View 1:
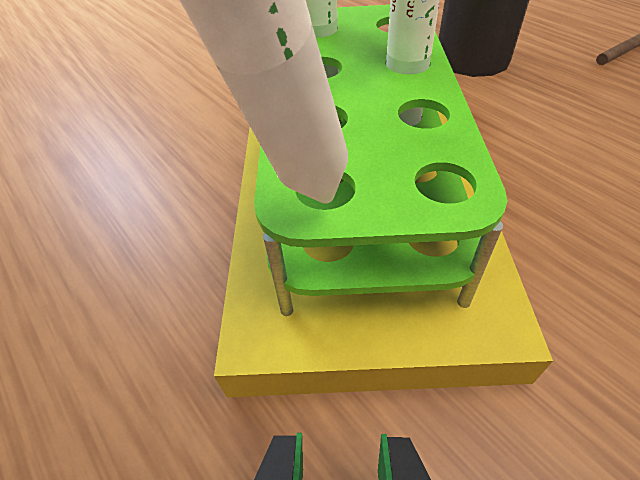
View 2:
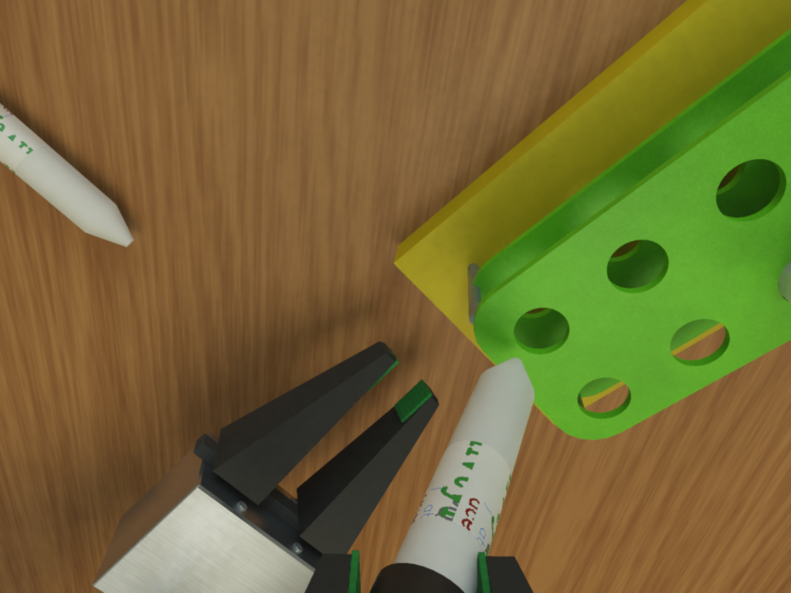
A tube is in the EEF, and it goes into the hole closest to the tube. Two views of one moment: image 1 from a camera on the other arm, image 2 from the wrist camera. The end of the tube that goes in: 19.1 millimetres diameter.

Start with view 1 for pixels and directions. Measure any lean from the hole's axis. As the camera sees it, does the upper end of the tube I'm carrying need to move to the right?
Yes

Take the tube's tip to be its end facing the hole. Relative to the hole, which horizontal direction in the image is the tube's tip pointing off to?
Right

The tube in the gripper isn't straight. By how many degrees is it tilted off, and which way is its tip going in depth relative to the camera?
12°, tip away from the camera

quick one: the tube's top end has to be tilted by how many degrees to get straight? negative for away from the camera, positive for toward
-12°

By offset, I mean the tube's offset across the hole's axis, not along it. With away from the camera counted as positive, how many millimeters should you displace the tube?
12.5 mm
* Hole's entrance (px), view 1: (325, 188)
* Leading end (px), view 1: (326, 196)
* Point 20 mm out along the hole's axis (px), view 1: (322, 137)
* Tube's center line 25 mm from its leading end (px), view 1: (303, 140)
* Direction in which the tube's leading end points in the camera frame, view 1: [0.22, 0.45, 0.86]
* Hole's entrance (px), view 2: (541, 331)
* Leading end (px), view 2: (515, 363)
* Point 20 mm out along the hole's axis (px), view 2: (549, 362)
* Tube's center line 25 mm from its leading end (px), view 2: (500, 405)
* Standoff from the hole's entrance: 8.3 mm
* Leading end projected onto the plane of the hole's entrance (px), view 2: (513, 350)
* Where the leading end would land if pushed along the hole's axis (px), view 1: (327, 216)
